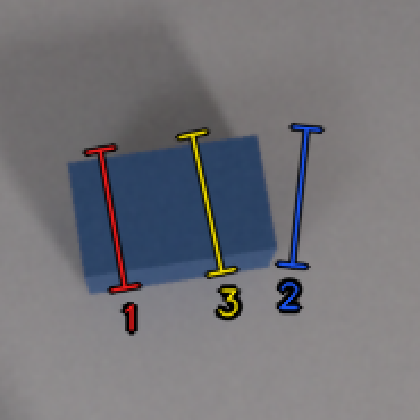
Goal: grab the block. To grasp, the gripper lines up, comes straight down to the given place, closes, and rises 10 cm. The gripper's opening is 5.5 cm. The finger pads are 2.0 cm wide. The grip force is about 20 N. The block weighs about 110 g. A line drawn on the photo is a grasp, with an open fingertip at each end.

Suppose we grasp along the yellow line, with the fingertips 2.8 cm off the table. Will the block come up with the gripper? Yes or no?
Yes
